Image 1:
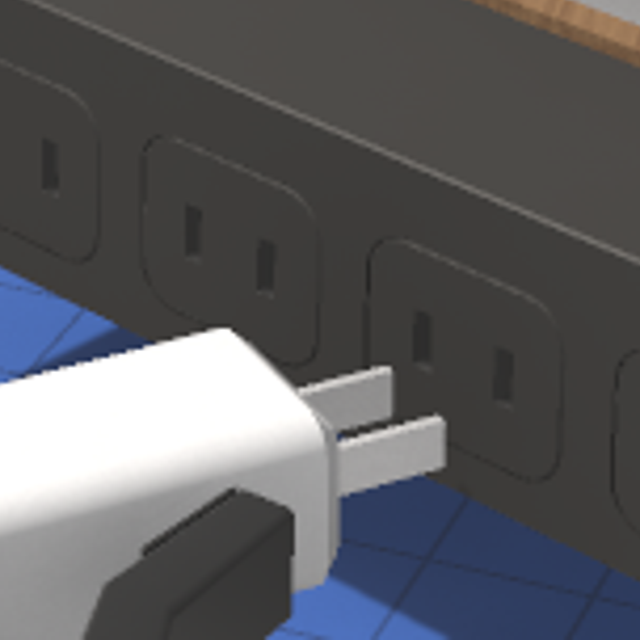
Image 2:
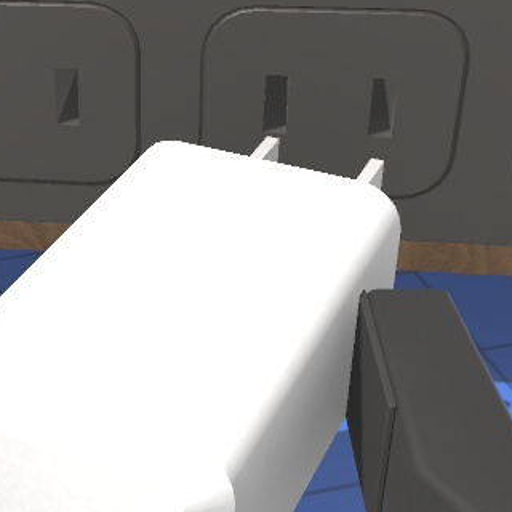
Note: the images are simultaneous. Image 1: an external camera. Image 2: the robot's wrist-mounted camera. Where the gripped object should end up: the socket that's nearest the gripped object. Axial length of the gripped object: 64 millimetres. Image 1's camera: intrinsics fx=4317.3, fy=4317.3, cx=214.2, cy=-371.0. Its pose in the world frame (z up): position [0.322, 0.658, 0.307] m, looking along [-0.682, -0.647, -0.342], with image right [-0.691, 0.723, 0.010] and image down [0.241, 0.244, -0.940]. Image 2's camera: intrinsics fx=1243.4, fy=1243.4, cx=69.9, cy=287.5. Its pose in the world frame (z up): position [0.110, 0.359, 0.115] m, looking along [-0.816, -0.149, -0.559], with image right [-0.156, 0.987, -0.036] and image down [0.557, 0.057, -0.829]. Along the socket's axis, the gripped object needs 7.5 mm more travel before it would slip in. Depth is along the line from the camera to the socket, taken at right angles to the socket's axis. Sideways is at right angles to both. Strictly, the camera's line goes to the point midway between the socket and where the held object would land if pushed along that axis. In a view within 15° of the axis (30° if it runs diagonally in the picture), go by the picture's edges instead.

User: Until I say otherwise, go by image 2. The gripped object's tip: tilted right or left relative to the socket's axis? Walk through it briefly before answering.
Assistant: Tip at [323, 170]
50 mm back along its center line: [133, 422]
If it were straight, that would be at [329, 451]
The difference has a component of 197.1 px left
At about 11.46 px/mm, that's 197.1 / 11.46 = 17.2 mm
Its tail end leans asin(17.2 / 50) = 20° that way, so its tip points right
=> right
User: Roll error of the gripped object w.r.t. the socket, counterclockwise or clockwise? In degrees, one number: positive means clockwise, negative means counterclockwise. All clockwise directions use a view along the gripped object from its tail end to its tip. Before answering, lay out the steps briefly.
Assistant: Across its tip, its midline runs from [267, 158] to [382, 183]
Matched to the socket, that would run from [267, 158] to [382, 183]
So it's rolled about 0°
=> 0
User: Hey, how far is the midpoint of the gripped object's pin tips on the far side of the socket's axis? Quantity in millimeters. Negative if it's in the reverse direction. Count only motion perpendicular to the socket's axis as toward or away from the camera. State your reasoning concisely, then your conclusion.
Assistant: Image 2: tip at [323, 170], socket at [328, 106]
Image 1: tip at [417, 415], socket at [462, 358]
Let g be the gap along the axis, d the offset away from image 2's camera, and s the offset to the right in image 2
s ≈ -0.8 mm
In image 2 it looks 7.4 mm out along the axis: 0.43 g + 0.9 d + 0.01 s = 7.4
In image 1 it looks 7.9 mm out along the axis: 0.74 g + 0.39 d - 0.54 s = 7.9
Solving: g = 7.7 mm, d = 4.6 mm
=> 4.6
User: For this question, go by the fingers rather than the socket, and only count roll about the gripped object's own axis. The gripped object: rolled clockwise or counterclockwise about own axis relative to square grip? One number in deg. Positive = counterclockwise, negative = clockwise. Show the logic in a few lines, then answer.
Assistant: Across its tip, its midline runs from [267, 158] to [382, 183]
Square in the fingers, that would run from [267, 157] to [382, 183]
So it's rolled about 0°
=> 0
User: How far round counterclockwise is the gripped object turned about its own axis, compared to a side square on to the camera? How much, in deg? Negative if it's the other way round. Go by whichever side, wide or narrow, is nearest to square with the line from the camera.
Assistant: 28
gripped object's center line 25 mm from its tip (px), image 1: [228, 466]
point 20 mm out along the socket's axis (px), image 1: [350, 420]
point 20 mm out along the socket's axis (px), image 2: [331, 187]
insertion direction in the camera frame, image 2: [0.16, -0.56, 0.82]
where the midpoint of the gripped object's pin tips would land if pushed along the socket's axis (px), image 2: [322, 141]
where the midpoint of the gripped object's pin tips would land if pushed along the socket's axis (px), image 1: [458, 392]
